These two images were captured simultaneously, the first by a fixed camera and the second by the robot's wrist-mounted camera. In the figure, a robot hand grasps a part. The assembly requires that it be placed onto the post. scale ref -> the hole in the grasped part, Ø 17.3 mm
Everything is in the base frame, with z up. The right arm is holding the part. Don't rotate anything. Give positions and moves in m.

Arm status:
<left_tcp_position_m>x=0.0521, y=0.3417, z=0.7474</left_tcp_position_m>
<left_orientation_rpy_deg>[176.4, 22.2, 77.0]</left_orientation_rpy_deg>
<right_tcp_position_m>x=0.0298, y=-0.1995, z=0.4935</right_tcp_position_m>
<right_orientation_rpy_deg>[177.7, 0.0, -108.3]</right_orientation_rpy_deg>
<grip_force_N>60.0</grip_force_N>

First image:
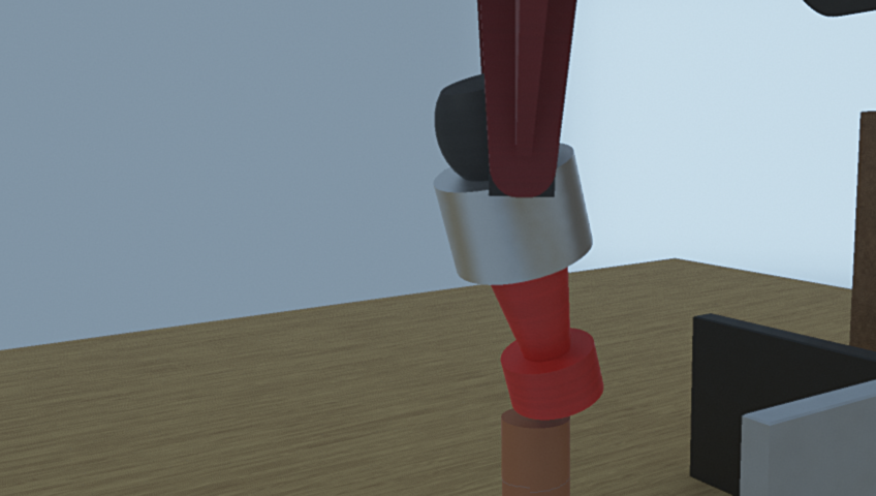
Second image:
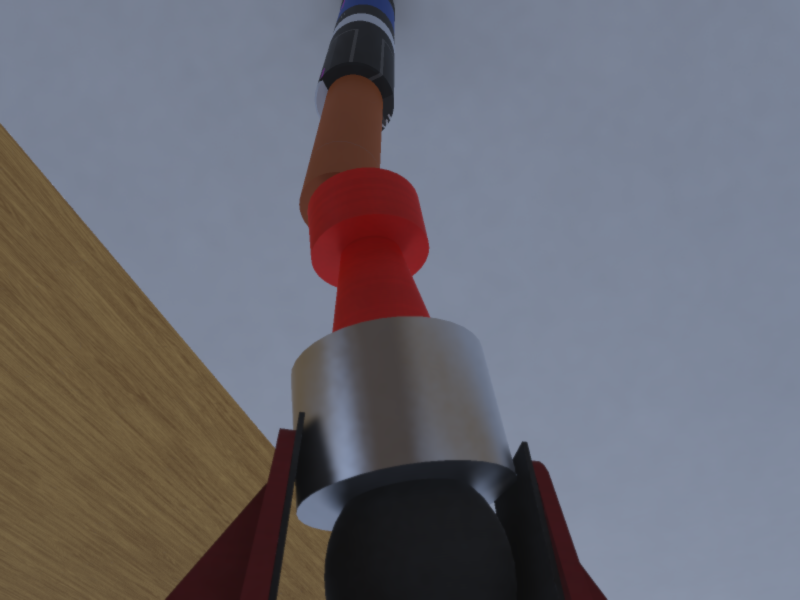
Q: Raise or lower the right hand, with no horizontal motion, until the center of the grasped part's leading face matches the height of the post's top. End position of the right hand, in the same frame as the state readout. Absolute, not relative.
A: x=0.0298, y=-0.1995, z=0.4866

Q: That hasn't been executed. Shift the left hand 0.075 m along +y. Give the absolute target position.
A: x=0.0521, y=0.4167, z=0.7474
